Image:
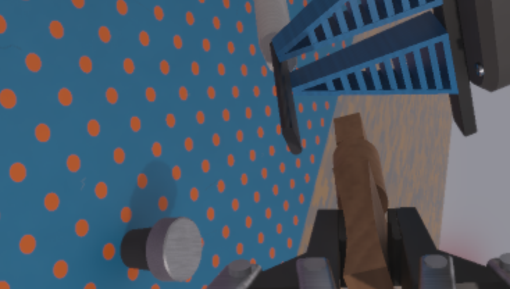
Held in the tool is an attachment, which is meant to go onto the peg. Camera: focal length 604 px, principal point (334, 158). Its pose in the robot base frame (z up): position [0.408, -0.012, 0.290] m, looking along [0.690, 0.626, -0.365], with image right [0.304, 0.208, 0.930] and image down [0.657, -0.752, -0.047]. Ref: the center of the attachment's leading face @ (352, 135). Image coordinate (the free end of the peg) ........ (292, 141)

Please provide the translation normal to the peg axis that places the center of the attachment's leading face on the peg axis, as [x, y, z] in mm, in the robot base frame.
[-3.8, -6.7, -16.7]
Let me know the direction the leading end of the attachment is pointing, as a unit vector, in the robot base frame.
[0.08, 0.95, -0.31]
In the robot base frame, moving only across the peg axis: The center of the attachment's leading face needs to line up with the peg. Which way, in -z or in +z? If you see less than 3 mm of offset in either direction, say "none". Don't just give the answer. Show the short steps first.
Move right ≈ -18.4 mm, along [0.17, 0.36, 0.91]
Move away from the camera ≈ -0.6 mm, along [0.98, -0.06, -0.16]
z: -18.4 × 0.91 + -0.6 × -0.16 = -16.6 mm
Answer: -z
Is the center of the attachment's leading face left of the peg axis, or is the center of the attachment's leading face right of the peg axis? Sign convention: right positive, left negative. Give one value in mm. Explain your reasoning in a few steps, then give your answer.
Leading end at (352, 135), peg at (292, 141)
Gap along the axis ≈ 2.3 mm
Pushed straight on, it lands at (351, 130)
Its miss has a component of 60.1 px right
Scale that way ≈ 3.27 px/mm
Offset = 60.1 / 3.27 = 18.4 mm
Answer: 18.4
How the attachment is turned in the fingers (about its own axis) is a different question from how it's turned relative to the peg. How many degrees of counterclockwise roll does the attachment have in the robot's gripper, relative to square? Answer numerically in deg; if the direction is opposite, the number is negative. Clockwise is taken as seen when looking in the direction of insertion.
13
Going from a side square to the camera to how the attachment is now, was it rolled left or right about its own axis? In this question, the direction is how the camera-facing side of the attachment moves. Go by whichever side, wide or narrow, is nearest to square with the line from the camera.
left
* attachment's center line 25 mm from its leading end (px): (361, 192)
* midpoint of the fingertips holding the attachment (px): (366, 231)
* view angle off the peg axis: 42°
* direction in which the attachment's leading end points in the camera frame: [-0.07, -0.64, 0.76]
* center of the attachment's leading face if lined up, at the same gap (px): (292, 146)
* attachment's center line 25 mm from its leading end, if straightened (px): (368, 195)
